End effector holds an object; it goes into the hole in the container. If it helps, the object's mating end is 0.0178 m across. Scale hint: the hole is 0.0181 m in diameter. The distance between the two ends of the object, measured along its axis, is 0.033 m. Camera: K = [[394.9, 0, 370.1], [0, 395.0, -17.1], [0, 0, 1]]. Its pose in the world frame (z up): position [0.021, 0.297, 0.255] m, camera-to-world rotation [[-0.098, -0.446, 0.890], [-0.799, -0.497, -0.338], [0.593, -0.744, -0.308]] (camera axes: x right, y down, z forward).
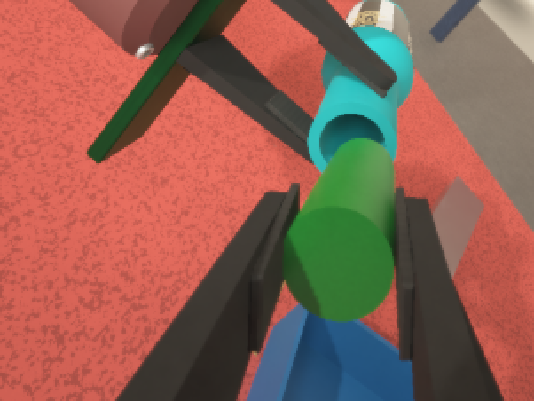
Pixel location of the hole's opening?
x=352, y=144
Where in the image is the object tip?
x=362, y=170
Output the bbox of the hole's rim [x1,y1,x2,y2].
[319, 113, 385, 175]
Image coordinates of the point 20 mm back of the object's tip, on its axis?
x=349, y=218
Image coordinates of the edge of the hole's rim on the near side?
x=357, y=114
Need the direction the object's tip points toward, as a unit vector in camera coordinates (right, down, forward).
[0.11, 0.00, 0.99]
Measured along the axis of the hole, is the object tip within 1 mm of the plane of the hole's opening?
no
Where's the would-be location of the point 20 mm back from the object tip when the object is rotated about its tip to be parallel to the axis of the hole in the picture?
x=353, y=232
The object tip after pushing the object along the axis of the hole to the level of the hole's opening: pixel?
x=365, y=147
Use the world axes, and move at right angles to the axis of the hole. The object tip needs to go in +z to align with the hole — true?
no
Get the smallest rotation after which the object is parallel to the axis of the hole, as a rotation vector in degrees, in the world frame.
[-1, -5, 7]
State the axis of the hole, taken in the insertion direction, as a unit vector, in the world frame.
[0.94, -0.32, -0.16]
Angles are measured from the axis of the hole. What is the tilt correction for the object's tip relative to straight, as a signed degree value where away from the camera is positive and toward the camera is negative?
-7.5°
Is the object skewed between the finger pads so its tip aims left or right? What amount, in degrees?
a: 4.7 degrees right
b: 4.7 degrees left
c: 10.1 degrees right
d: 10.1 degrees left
a
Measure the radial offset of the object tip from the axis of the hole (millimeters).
4
